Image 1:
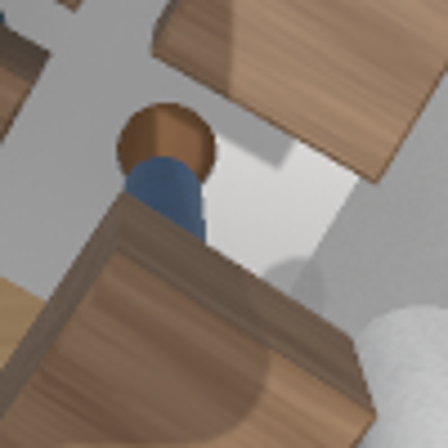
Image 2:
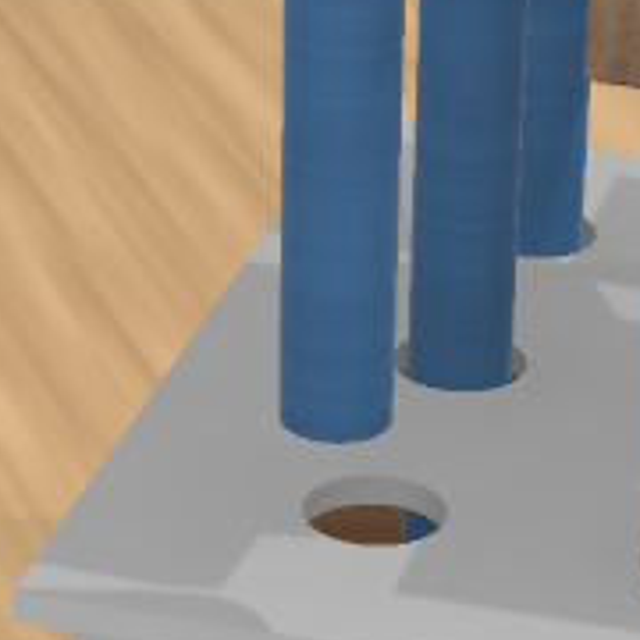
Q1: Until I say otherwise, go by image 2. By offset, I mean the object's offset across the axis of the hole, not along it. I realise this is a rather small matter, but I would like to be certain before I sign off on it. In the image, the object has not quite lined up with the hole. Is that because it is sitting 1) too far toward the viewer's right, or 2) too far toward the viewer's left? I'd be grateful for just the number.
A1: 2
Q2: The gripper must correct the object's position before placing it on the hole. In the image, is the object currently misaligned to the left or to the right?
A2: To the left
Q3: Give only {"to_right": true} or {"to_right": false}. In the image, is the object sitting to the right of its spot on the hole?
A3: {"to_right": false}
